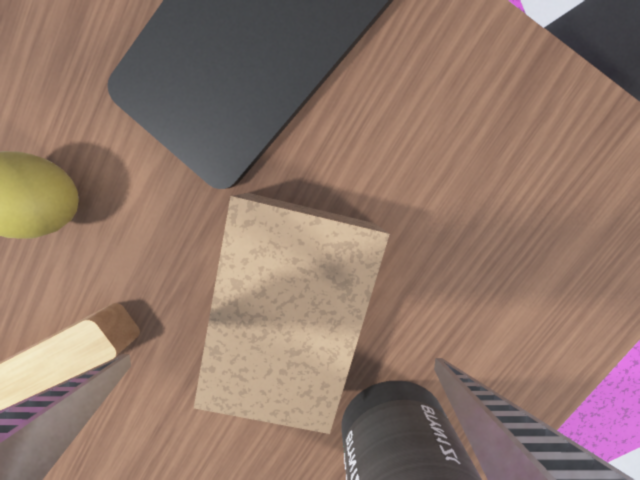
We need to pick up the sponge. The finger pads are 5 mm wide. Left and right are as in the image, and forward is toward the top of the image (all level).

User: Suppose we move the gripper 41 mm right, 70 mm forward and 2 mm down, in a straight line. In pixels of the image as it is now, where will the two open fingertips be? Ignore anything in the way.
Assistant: (235, 156) and (579, 165)

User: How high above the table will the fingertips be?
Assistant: 52 mm

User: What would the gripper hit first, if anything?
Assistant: Nothing

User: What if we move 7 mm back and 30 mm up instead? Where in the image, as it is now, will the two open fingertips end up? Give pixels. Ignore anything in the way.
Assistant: (58, 458) and (479, 460)
